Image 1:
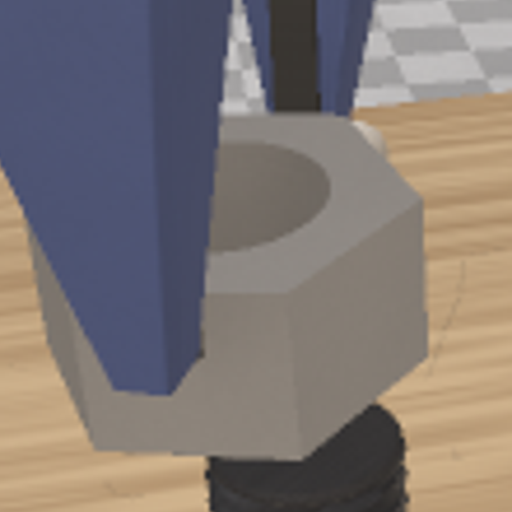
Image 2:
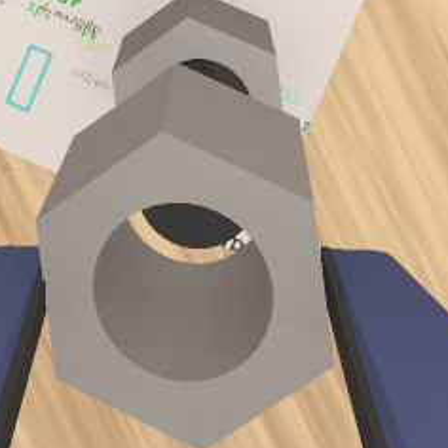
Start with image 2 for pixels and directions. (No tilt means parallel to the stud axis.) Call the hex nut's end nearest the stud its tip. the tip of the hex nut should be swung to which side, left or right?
left

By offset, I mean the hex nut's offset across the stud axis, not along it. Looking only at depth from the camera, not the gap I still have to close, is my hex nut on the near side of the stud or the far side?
It's on the near side.

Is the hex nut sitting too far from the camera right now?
No

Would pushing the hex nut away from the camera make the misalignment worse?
No

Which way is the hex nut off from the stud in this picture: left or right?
left

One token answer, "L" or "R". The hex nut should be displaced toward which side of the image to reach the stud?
R
